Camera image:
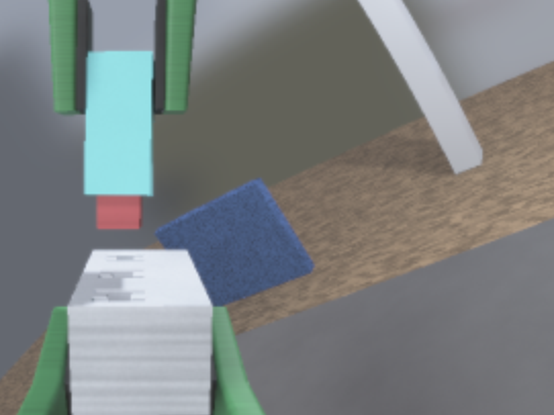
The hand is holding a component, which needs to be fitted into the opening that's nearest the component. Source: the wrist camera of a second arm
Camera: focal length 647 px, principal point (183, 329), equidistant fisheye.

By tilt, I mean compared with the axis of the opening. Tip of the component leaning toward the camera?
Yes
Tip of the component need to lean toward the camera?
No
